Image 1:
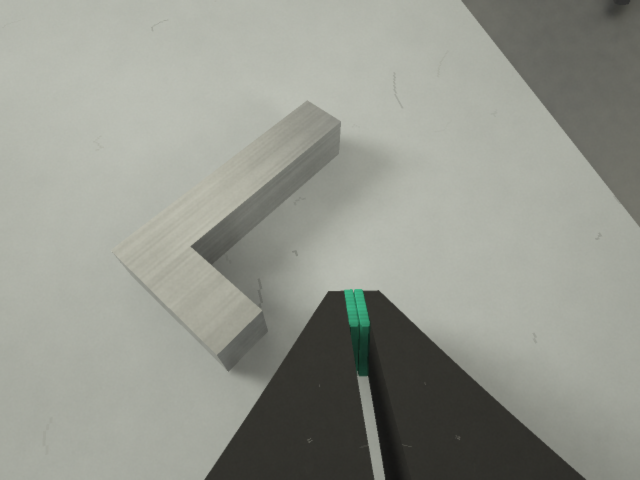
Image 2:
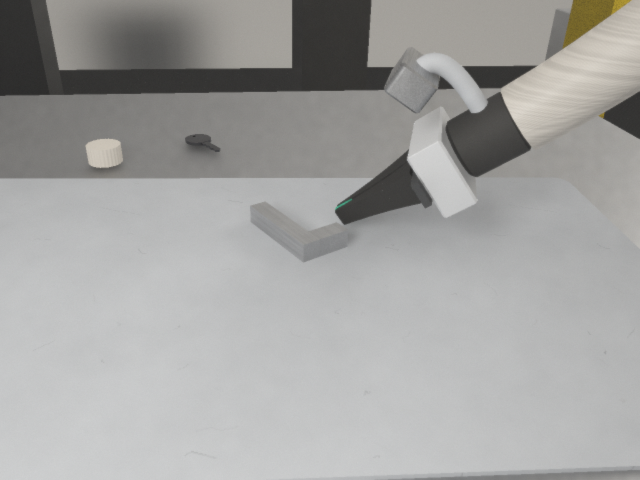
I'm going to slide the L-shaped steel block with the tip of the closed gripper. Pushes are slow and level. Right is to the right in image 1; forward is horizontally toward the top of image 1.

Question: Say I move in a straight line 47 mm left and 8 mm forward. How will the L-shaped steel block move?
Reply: It slides, and turns clockwise by about 35° (seen from above).
